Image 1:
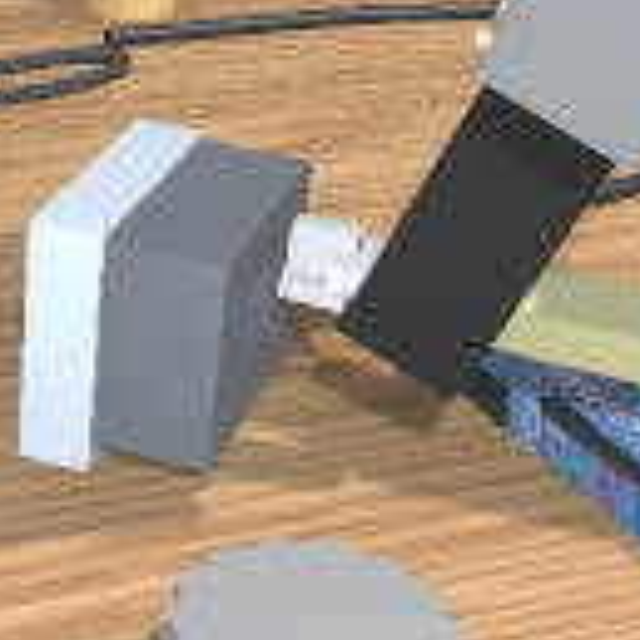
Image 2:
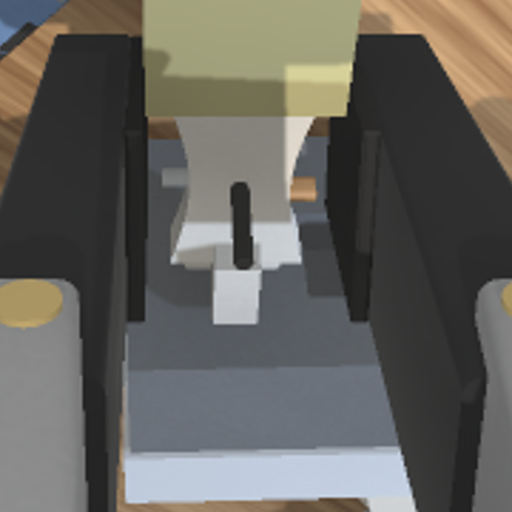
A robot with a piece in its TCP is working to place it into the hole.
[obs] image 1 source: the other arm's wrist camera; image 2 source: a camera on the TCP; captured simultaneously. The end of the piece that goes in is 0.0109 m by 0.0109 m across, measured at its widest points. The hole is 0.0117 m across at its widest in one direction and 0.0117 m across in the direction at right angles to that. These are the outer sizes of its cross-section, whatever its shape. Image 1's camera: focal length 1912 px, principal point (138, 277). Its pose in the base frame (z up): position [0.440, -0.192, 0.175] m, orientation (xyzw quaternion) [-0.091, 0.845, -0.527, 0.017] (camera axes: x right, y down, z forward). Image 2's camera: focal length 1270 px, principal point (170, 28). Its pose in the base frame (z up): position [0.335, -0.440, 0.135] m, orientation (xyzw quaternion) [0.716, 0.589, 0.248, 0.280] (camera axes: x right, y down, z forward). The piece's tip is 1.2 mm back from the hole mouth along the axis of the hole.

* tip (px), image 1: (291, 249)
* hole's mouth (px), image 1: (259, 306)
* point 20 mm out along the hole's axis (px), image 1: (391, 336)
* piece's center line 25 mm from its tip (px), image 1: (454, 288)
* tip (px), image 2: (232, 284)
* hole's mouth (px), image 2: (327, 254)
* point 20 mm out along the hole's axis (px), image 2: (344, 139)
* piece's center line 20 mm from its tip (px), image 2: (239, 166)
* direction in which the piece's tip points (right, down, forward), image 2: [0.00, 0.74, 0.68]
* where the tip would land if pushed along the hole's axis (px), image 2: (232, 290)
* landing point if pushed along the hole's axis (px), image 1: (284, 248)

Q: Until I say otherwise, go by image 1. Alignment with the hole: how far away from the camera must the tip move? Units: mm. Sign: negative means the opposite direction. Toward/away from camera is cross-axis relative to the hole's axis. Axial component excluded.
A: -8.0

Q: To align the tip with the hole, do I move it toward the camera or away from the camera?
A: toward

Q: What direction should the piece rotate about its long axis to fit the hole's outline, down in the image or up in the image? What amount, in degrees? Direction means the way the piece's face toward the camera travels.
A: 2 degrees down

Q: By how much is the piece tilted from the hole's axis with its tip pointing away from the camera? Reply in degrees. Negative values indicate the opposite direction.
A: 0

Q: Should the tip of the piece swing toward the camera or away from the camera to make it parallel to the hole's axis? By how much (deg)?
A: 0 degrees

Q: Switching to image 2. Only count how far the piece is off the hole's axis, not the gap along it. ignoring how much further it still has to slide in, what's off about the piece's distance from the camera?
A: it's too close

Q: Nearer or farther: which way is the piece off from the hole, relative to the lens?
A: Nearer
